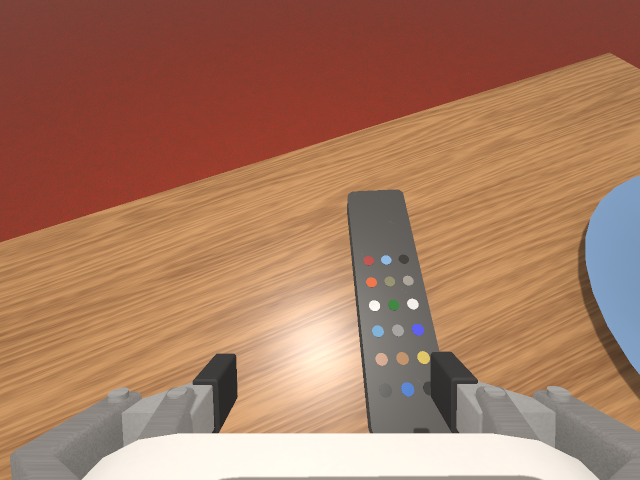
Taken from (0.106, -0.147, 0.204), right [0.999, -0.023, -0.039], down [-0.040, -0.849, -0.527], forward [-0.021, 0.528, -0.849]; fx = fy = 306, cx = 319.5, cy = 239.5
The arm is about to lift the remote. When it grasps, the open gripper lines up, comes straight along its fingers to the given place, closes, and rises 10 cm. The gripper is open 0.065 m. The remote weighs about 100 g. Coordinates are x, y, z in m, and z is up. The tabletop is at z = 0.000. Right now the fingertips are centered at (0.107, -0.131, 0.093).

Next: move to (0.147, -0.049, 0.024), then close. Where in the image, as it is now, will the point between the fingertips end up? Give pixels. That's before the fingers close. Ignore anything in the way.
(388, 256)

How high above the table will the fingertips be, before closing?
0.024 m

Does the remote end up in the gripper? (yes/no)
no

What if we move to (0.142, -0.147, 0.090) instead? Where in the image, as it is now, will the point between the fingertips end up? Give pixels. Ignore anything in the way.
(447, 428)

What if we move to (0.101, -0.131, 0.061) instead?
(319, 387)

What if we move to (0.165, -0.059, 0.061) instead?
(433, 236)
